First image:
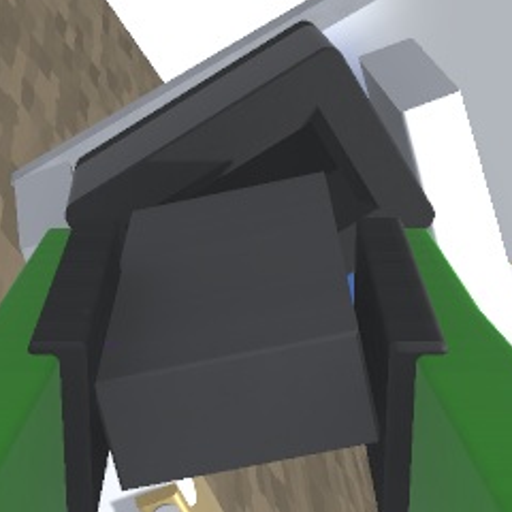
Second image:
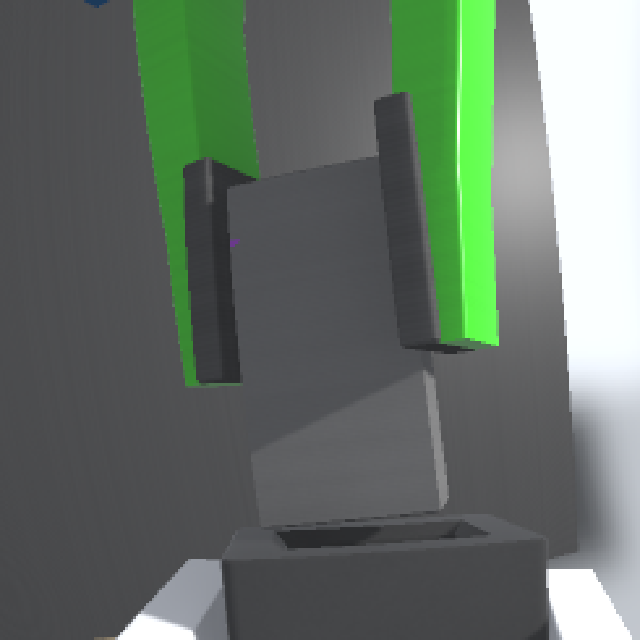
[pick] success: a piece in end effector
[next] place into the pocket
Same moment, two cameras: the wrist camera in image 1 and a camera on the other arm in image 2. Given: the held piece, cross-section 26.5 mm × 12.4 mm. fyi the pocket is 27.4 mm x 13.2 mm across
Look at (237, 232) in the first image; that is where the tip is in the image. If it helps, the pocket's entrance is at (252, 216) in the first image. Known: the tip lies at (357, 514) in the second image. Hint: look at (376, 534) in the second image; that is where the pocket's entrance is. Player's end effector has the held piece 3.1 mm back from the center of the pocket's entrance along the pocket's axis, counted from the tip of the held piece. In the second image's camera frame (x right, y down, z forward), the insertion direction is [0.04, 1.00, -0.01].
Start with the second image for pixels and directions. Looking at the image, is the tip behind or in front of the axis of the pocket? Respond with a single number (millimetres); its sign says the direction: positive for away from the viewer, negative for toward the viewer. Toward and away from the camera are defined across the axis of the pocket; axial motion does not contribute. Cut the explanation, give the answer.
-0.2
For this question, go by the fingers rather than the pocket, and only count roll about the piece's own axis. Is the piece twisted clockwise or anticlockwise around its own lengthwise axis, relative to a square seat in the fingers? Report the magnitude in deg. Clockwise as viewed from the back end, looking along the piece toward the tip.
12° anticlockwise
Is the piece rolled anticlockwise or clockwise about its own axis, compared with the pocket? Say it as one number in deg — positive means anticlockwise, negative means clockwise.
-19
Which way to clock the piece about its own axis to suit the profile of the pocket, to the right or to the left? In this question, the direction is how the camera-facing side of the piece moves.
right
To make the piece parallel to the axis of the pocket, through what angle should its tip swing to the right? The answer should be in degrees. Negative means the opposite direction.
-5
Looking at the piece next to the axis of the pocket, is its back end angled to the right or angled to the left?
left
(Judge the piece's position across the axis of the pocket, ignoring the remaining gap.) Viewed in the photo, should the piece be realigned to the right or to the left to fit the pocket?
Right
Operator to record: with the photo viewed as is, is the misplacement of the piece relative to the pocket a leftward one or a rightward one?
Leftward
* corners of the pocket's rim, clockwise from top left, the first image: (143, 229), (312, 125), (360, 203), (194, 304)
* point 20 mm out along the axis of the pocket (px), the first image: (265, 262)
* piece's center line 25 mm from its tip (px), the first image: (237, 305)
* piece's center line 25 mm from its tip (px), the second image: (336, 348)
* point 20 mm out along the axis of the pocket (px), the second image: (370, 400)
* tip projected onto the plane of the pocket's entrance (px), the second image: (358, 535)
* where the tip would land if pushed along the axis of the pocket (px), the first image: (236, 225)
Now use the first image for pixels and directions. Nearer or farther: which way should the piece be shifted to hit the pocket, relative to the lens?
Nearer
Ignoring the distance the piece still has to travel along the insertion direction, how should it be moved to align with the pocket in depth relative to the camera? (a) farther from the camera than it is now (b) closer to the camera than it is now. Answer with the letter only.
b
